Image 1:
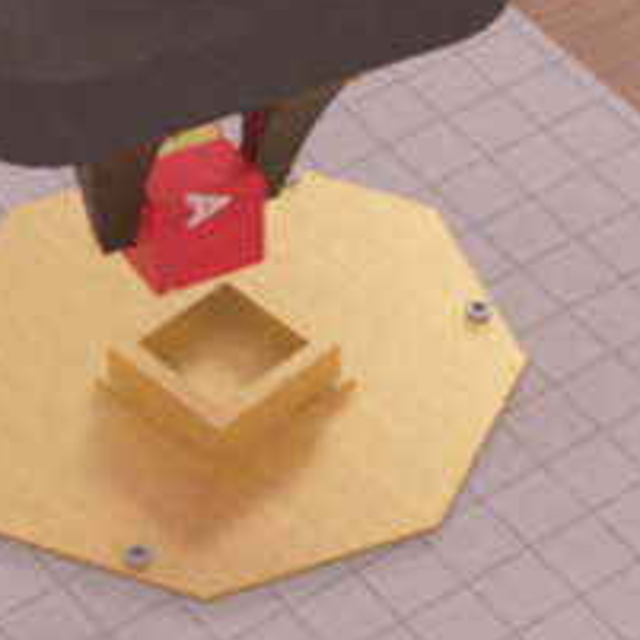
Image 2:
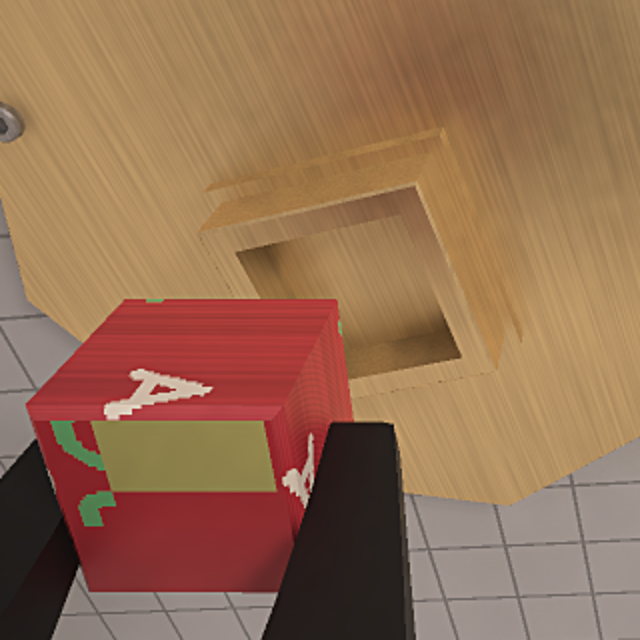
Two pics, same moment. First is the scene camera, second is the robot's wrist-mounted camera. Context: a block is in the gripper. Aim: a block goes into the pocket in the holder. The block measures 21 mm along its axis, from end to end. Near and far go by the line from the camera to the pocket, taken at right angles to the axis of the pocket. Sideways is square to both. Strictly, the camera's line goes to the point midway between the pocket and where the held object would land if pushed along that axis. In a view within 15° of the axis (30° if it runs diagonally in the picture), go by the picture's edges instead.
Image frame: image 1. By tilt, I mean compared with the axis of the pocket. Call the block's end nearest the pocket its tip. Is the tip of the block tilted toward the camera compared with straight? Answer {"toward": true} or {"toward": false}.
{"toward": true}

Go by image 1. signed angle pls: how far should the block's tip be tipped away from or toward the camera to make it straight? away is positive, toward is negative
+6.2°

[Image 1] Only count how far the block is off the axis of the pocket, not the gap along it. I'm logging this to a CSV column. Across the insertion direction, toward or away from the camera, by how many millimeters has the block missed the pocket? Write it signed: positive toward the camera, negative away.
-2.4

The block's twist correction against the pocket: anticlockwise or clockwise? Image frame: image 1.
The twist correction is anticlockwise.

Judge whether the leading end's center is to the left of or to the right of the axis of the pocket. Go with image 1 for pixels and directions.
Left

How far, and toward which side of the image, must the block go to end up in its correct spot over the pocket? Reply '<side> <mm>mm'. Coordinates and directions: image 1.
right 6.3mm

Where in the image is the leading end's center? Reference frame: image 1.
[184, 250]

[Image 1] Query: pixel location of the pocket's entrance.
[223, 342]

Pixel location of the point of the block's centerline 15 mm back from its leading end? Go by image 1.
[181, 185]

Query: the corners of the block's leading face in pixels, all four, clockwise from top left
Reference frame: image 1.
[109, 237], [208, 205], [259, 264], [159, 298]

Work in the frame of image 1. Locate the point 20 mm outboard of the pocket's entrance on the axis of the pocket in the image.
[219, 266]

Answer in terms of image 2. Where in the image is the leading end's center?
[251, 381]

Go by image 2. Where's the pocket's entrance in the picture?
[352, 306]

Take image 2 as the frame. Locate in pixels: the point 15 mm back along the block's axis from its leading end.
[201, 468]

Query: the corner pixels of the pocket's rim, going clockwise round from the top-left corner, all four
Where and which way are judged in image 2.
[234, 252], [400, 214], [462, 357], [310, 387]

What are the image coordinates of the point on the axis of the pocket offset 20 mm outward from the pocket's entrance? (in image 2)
[305, 403]

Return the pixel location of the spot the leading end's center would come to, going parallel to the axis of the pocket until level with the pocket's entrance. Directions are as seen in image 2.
[312, 275]

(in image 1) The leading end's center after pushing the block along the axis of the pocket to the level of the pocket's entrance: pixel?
[189, 335]

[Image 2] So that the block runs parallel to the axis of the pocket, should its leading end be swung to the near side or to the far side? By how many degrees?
Near side, 6.2°

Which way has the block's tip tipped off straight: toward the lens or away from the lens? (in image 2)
Away from the lens, by 6.2°.
